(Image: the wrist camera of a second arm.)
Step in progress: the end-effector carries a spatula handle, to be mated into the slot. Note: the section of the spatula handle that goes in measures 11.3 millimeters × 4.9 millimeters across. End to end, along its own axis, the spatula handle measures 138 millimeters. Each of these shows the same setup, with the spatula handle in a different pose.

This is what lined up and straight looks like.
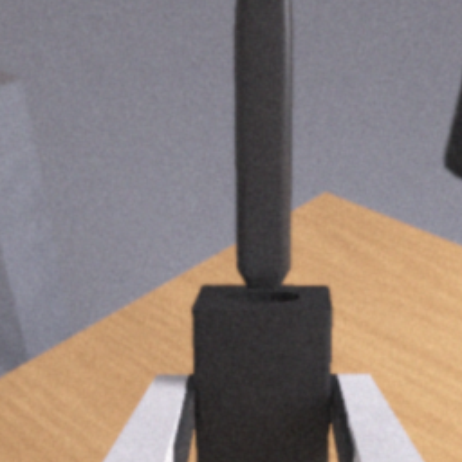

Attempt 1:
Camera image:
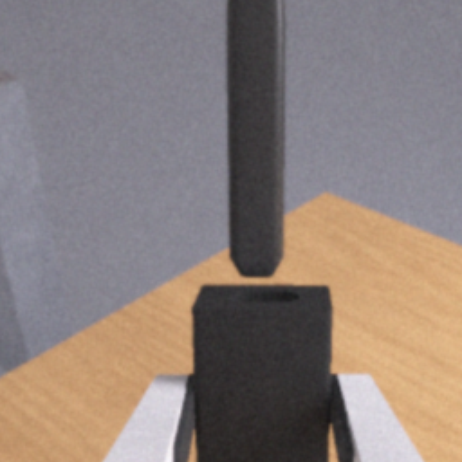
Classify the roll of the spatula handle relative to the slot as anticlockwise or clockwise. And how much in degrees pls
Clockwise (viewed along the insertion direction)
0°
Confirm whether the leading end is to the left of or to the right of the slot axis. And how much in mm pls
Left, 1 mm
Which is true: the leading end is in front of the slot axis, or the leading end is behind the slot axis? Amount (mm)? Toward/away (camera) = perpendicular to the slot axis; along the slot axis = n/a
Behind, 1 mm
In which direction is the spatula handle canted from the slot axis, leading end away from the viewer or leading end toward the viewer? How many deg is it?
0°

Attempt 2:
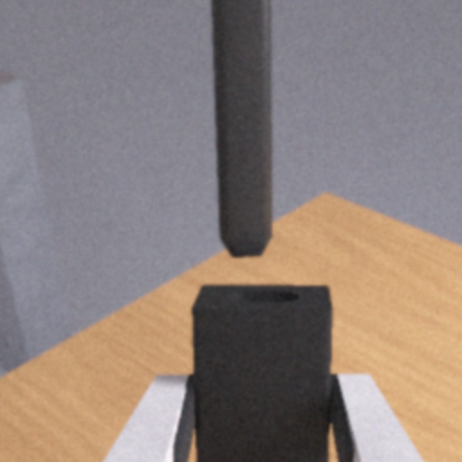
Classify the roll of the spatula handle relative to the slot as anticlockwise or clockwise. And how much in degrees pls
Anticlockwise, 10°
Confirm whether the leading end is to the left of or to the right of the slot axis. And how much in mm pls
Left, 4 mm
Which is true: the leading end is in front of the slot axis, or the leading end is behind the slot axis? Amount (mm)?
Behind, 5 mm
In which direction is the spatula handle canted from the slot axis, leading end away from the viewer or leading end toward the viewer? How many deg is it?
Away, 6°
